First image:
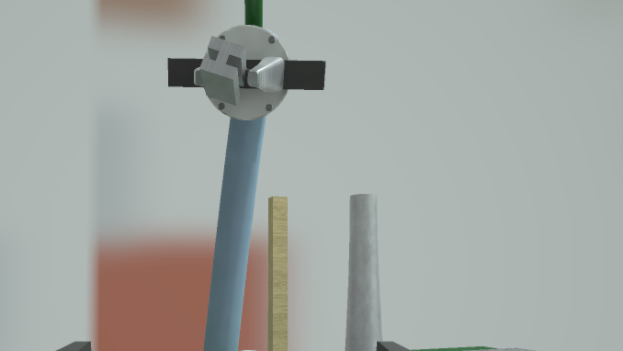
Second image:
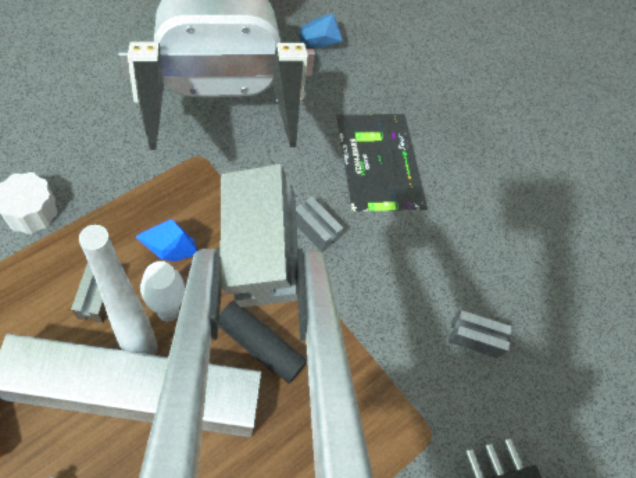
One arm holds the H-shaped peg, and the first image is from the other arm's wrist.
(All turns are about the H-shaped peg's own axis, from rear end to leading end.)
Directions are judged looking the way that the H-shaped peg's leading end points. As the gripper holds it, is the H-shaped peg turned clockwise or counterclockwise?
counterclockwise
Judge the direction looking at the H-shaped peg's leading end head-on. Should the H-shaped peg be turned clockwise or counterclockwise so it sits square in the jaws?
counterclockwise
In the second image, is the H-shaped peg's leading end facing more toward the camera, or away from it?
away
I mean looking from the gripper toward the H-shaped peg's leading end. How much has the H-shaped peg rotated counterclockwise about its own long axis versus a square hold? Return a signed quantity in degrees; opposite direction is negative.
17
